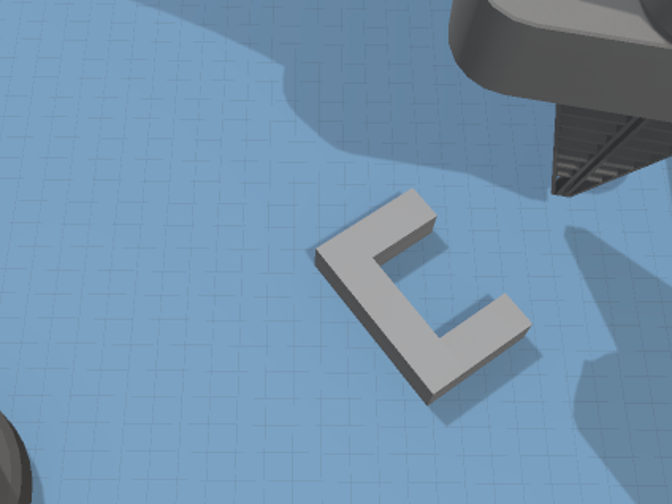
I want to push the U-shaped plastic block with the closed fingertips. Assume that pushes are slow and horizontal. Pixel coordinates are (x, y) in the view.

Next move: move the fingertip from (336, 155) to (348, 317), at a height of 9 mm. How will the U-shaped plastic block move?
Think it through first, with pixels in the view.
In the view, it goes mostly down.
The center of mass is at (409, 299).
The push's line passes left of the center of mass.
Pushing down, left of the center of mass, turns it counterclockwise.
Answer: It slides, and turns counterclockwise by about 30° (seen from above).
